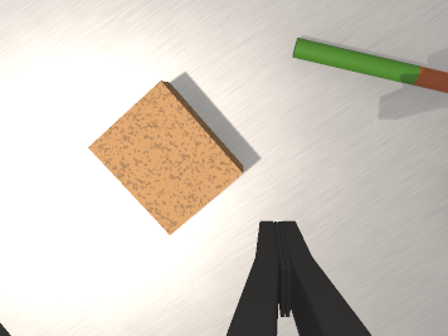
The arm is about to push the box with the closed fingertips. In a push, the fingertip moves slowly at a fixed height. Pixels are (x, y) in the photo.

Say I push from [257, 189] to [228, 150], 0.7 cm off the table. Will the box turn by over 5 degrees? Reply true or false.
true
